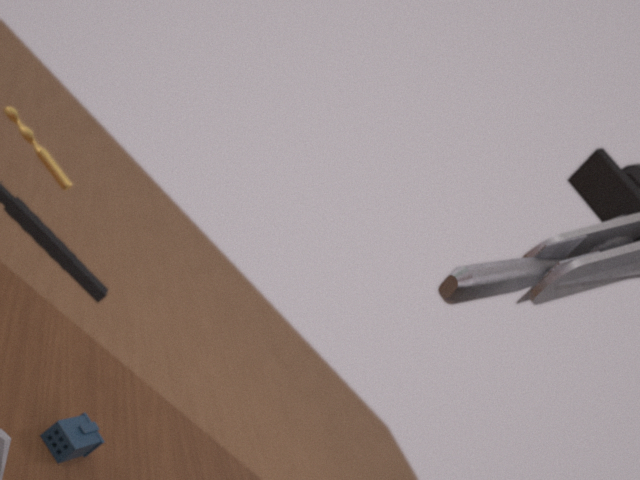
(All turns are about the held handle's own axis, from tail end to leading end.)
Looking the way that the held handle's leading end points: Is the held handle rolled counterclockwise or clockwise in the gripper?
clockwise
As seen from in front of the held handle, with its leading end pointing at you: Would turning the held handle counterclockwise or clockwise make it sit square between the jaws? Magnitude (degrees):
clockwise, 5 degrees
